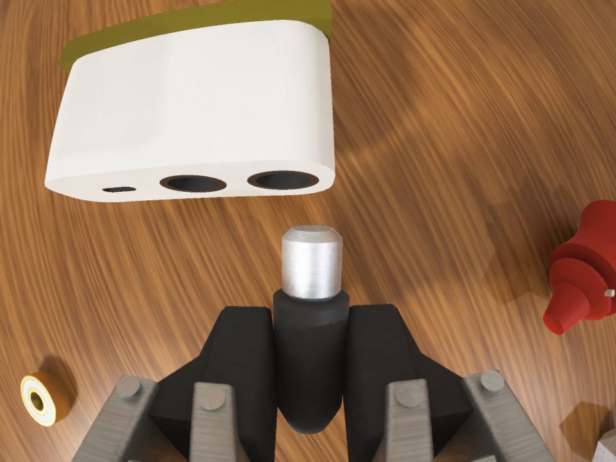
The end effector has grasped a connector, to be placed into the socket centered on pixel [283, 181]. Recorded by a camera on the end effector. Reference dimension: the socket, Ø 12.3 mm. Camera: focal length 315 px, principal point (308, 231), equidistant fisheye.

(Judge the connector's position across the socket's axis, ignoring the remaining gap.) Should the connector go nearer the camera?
No

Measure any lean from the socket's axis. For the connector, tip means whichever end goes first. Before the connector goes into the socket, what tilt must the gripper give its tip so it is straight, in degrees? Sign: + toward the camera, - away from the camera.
-16°

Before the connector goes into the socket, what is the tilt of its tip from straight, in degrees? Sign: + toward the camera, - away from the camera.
+16°

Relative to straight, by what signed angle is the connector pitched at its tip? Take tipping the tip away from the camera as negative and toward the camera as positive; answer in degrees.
+16°

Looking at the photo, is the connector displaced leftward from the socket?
No
